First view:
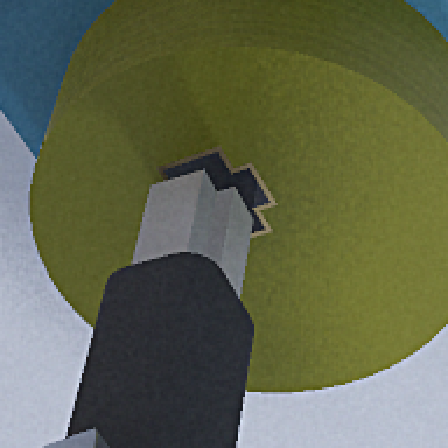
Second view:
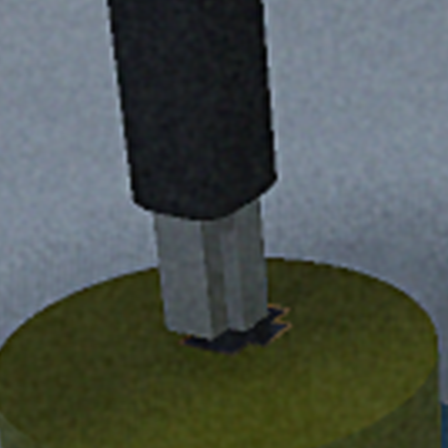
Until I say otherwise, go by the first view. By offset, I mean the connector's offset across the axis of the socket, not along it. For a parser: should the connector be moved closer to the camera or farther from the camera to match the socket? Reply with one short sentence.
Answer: It should be moved closer to the camera.

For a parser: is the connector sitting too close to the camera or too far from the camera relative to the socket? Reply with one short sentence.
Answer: It is too far from the camera.

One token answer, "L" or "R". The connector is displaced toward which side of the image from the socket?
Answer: L

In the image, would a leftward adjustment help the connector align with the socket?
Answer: No

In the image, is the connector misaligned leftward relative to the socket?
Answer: Yes
